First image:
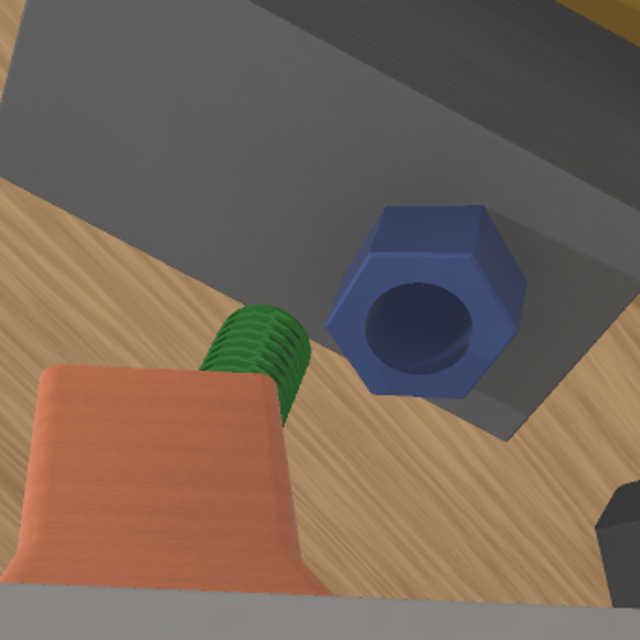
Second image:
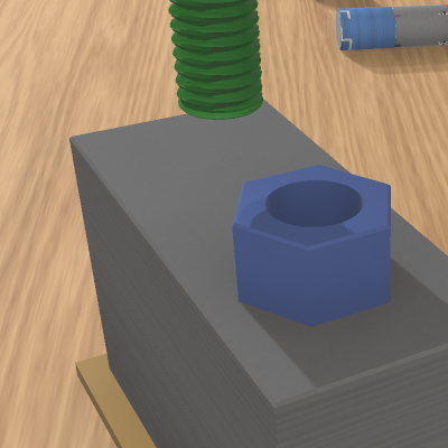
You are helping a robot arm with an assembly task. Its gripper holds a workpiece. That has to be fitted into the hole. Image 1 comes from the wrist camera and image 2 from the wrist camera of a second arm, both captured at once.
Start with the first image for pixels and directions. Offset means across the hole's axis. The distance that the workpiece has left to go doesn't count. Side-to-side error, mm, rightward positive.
-17.2 mm
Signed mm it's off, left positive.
17.2 mm
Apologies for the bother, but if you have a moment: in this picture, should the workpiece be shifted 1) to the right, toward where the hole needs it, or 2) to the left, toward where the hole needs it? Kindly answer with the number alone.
1
